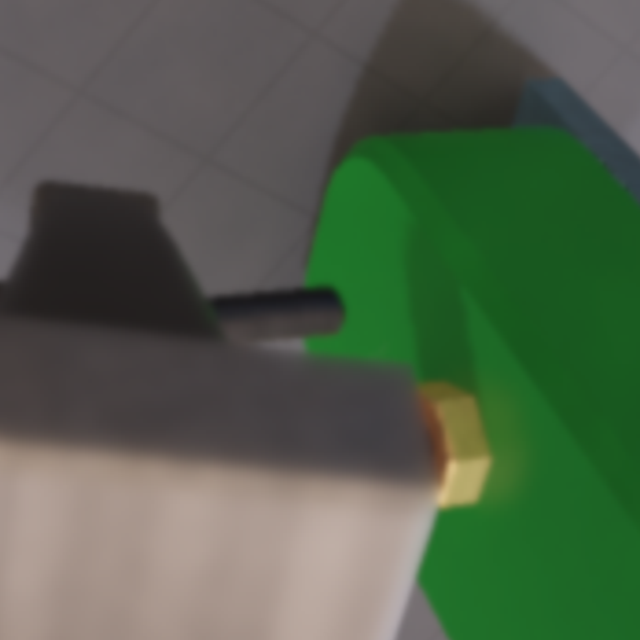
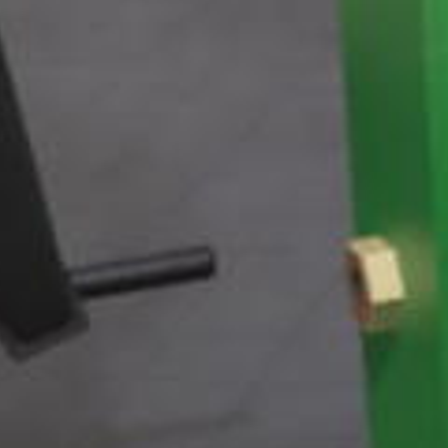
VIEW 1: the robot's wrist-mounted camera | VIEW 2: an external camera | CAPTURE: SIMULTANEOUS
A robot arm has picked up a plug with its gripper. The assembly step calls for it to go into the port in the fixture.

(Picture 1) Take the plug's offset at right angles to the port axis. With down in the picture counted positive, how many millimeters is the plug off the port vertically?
-11.8 mm

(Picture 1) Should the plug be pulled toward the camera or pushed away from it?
pushed

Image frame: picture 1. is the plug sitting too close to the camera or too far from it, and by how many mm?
too close to the camera, 12.4 mm
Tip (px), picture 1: (338,309)
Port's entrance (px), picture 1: (421,445)
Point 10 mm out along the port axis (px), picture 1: (321,459)
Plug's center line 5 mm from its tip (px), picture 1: (282,314)
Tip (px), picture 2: (213,260)
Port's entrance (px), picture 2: (357,287)
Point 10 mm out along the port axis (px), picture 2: (270,302)
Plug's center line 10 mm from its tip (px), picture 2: (129,275)
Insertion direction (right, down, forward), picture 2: [0.94, -0.15, 0.29]
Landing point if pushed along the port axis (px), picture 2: (314,244)
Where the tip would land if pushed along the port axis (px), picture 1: (467,295)

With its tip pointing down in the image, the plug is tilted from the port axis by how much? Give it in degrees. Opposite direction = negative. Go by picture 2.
-1
